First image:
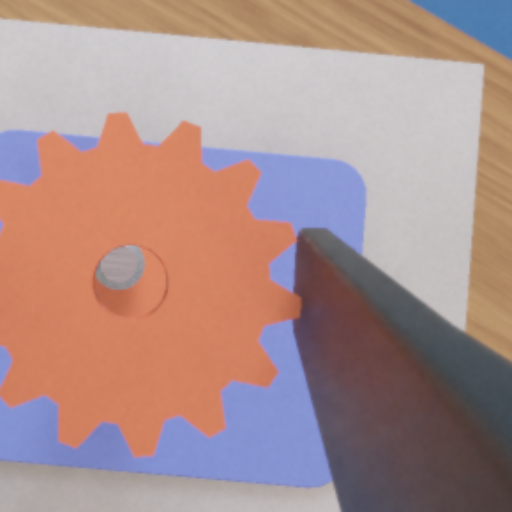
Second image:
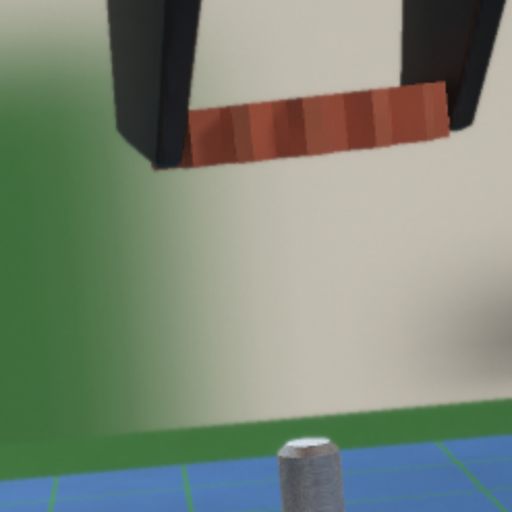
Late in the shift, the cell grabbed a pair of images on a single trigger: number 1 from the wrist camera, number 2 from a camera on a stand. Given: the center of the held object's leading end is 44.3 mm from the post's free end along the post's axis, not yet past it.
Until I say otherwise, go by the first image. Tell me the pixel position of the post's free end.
x=118, y=263
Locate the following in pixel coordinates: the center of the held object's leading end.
x=130, y=281
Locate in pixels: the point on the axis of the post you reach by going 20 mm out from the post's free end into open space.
x=119, y=265
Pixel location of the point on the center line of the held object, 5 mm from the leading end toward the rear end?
x=130, y=282
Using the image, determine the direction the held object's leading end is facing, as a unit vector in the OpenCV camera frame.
[0.00, 0.07, 1.00]
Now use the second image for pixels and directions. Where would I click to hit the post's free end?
x=307, y=442
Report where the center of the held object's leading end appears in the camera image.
x=298, y=153
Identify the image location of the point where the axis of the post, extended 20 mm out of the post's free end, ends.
x=297, y=313
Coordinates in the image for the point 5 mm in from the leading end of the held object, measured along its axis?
x=295, y=119
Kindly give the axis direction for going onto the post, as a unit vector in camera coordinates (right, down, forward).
[0.09, 0.99, 0.14]
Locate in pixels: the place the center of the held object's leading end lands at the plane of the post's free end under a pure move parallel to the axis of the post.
x=321, y=442
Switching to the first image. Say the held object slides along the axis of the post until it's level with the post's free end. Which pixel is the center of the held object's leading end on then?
x=126, y=274
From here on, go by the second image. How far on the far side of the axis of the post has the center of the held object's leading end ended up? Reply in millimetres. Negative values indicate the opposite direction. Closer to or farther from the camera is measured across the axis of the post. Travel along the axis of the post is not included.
-1.0
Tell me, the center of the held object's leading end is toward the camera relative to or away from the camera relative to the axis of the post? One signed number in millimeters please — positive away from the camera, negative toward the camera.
-1.0
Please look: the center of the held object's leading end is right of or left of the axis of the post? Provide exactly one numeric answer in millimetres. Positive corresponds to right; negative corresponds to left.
2.1
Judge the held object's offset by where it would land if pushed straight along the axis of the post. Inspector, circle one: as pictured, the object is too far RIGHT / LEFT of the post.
Right
